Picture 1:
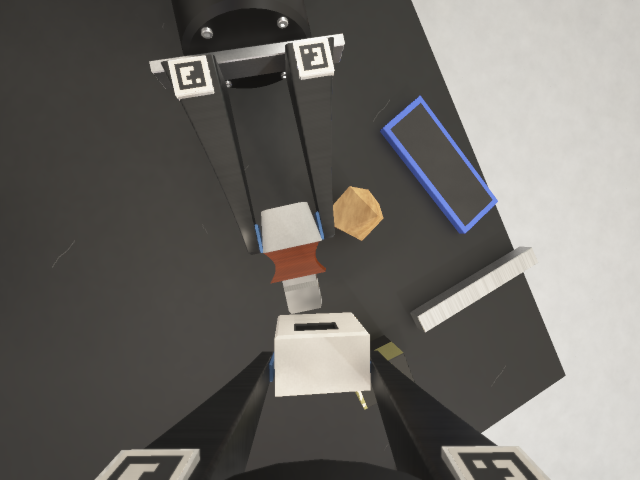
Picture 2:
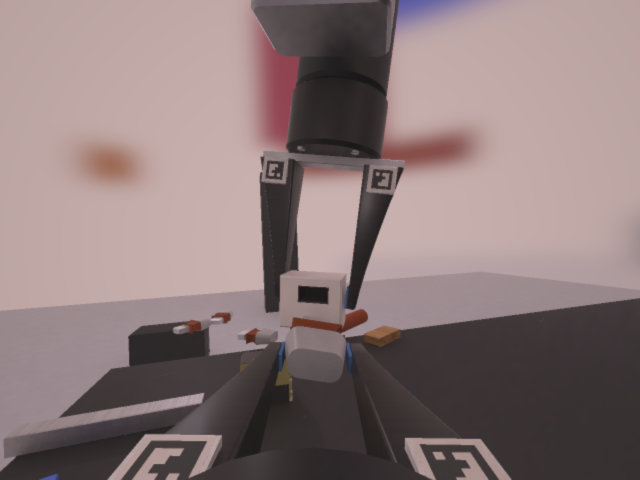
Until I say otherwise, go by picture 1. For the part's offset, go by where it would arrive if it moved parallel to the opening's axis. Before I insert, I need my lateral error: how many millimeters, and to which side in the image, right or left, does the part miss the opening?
4.3 mm, left

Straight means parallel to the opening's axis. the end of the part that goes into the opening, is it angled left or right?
right

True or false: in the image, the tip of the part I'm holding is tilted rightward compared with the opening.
True

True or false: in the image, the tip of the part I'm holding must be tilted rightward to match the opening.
False

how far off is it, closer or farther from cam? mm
farther, 16.1 mm

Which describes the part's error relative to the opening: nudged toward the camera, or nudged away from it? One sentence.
It's nudged away from the camera.

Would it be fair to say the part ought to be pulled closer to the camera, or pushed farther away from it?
pulled
